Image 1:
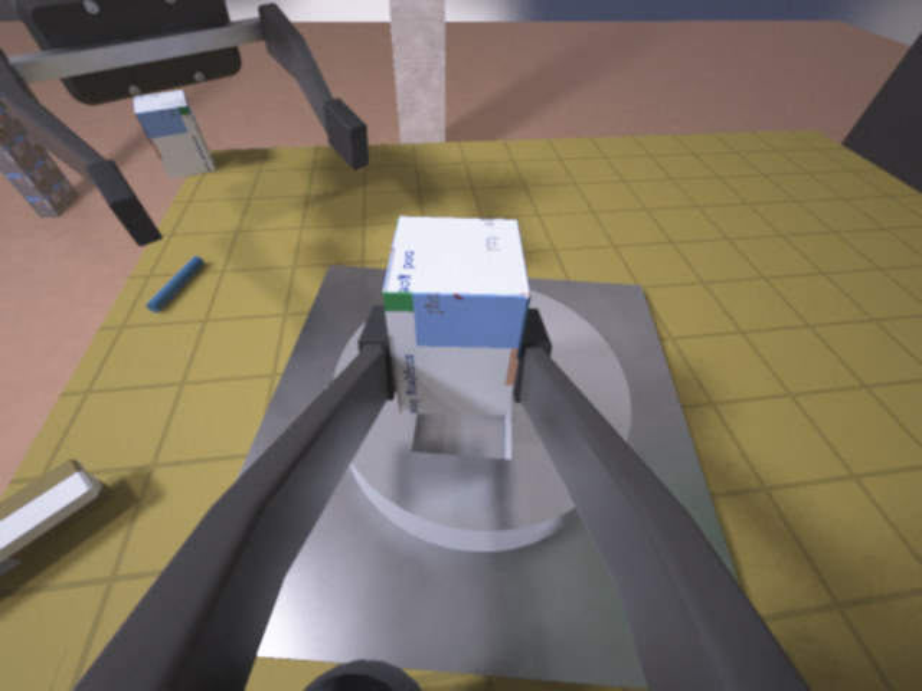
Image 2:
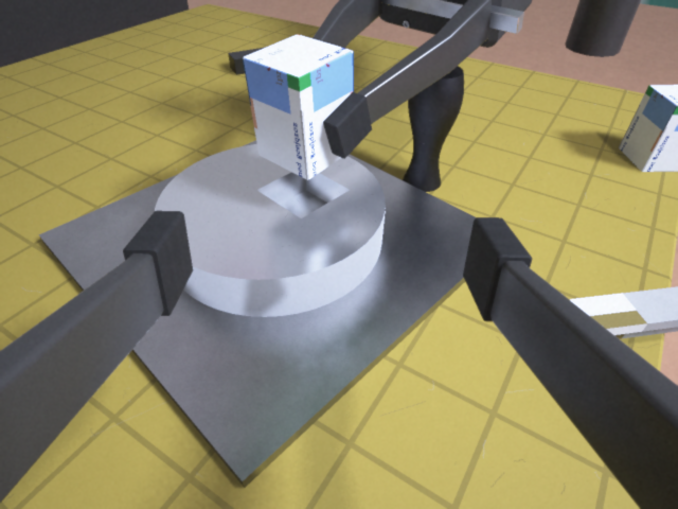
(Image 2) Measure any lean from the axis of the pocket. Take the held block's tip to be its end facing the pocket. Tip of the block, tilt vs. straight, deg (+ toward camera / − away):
-2°

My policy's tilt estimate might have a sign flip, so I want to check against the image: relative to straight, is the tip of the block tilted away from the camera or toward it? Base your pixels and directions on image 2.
The tip is tilted away from the camera.

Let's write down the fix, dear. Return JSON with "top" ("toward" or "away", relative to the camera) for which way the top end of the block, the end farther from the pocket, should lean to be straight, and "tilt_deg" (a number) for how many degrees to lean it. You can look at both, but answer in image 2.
{"top": "away", "tilt_deg": 2}

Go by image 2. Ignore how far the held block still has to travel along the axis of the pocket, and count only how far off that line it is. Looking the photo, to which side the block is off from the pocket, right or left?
Right

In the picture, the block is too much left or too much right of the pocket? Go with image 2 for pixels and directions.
Too much right

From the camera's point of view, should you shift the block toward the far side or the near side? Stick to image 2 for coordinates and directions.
The far side

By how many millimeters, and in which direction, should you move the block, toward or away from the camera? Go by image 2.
4 mm away from the camera

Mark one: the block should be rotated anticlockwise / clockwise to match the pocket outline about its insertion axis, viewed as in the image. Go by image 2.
clockwise

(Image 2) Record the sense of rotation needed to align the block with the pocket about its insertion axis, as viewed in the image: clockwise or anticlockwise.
clockwise

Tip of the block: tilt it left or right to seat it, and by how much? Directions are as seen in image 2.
Left by 2°

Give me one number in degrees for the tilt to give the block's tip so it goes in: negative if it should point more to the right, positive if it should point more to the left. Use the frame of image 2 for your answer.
+2°
